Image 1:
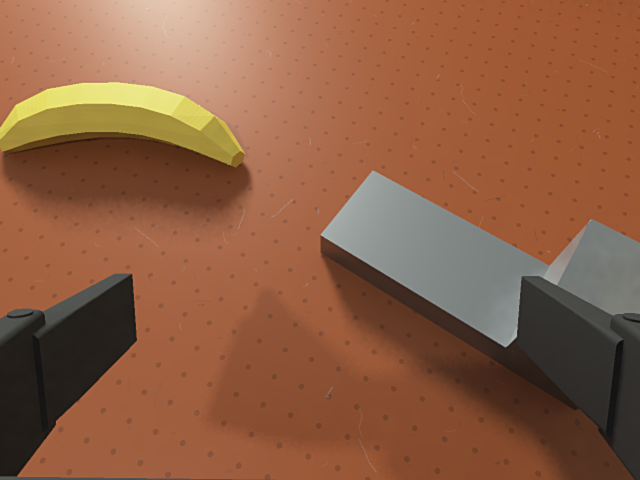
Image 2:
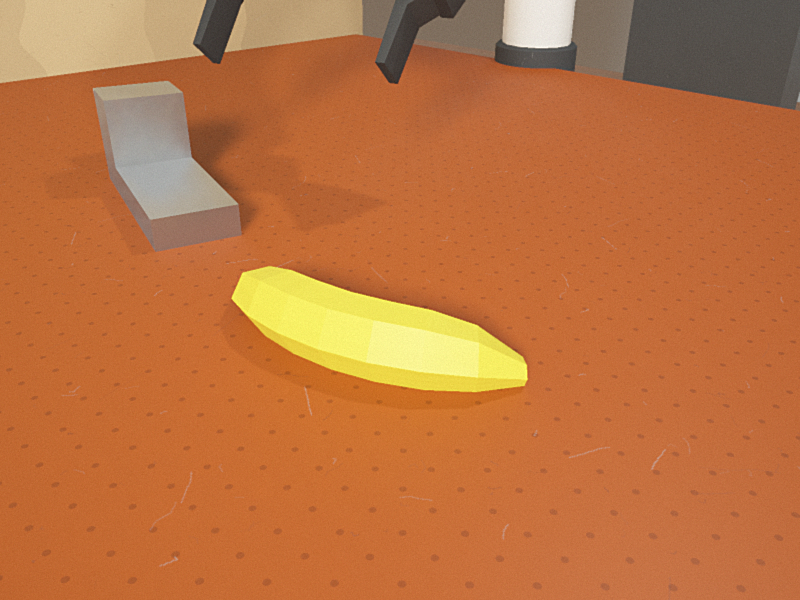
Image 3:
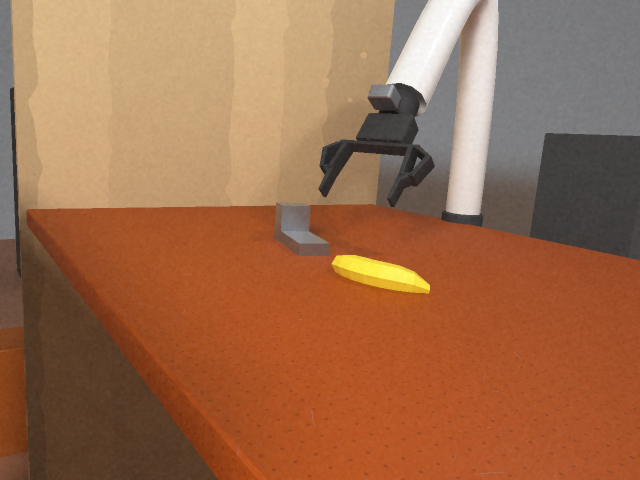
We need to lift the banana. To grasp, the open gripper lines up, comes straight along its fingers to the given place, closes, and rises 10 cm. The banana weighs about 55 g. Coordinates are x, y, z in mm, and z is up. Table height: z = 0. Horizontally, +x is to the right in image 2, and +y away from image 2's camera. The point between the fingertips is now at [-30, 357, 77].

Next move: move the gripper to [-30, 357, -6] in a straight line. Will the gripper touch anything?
Yes
